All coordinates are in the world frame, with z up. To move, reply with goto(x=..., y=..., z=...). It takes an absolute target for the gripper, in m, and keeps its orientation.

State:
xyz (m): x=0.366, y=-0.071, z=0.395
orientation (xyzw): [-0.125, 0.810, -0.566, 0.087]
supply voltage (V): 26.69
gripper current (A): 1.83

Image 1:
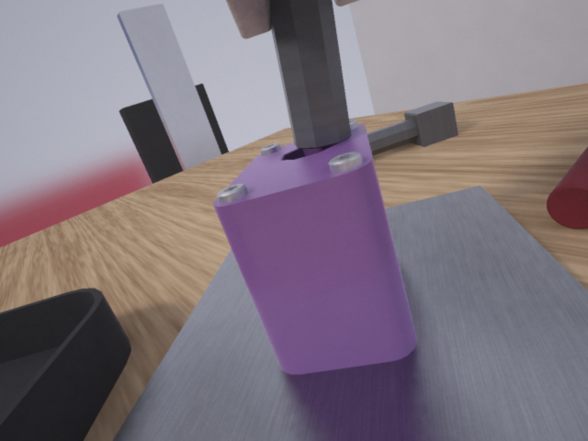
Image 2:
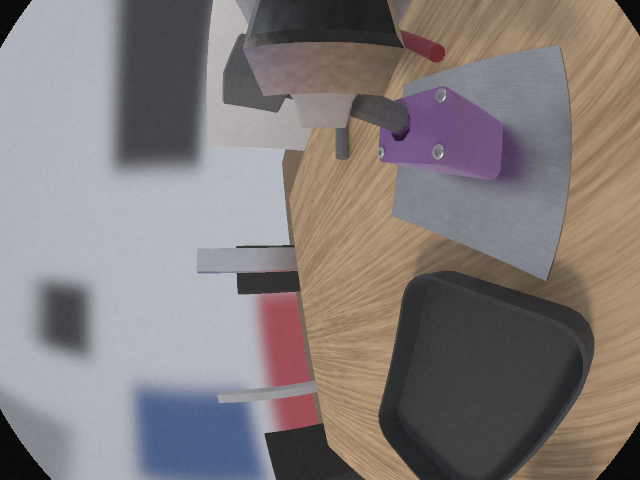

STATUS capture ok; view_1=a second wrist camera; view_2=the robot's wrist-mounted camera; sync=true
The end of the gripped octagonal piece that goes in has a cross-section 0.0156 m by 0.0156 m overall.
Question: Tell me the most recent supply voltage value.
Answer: 26.69 V
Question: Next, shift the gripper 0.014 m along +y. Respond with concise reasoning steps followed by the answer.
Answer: Now at x=0.366, y=-0.071, z=0.395
Move by x=0.000, y=0.014, z=0.000
x: 0.366 + 0.000 = 0.366
y: -0.071 + 0.014 = -0.057
z: 0.395 + 0.000 = 0.395
Final answer: goto(x=0.366, y=-0.057, z=0.395)
